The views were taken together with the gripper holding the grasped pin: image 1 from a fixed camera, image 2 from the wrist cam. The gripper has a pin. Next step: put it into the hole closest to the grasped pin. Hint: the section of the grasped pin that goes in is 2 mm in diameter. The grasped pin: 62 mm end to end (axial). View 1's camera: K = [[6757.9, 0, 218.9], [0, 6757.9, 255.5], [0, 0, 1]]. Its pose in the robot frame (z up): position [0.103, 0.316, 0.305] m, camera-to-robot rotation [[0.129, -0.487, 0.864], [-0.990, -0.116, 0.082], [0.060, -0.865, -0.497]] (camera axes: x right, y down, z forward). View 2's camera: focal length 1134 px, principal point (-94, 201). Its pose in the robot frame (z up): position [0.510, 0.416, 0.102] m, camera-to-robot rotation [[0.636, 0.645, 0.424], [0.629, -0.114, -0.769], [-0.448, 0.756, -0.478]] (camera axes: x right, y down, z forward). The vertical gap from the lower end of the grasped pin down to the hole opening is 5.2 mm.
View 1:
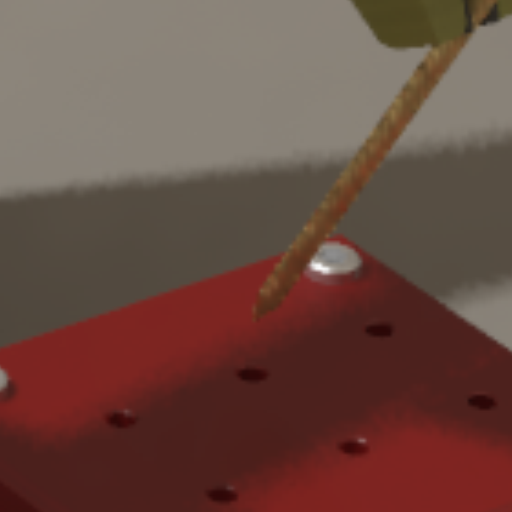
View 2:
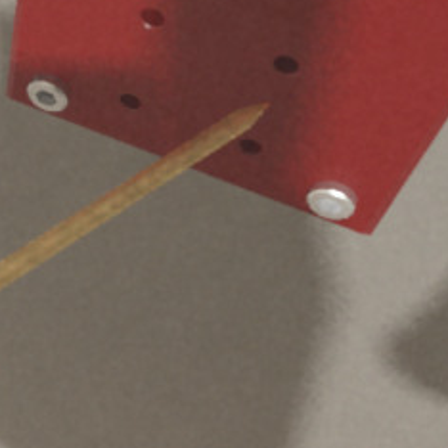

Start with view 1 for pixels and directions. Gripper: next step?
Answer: Swing the pin's rear end 20.5° left and 21.5° to the far side, pivoting on its leading end. Then guide it straight in.
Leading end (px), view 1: (254, 319)
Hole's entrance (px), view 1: (251, 373)
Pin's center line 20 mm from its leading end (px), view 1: (354, 178)
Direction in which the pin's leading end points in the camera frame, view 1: [-0.39, 0.56, 0.73]
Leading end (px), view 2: (268, 103)
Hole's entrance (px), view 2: (285, 66)
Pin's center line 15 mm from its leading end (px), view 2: (141, 184)
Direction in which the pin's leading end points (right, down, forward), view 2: [0.83, -0.50, 0.26]
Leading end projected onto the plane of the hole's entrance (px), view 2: (284, 63)
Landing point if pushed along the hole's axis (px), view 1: (250, 375)
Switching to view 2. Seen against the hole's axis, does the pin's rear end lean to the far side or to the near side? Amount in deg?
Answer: Far side, 2.8°
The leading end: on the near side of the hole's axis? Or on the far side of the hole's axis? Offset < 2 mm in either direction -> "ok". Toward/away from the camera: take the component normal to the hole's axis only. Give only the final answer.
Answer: ok
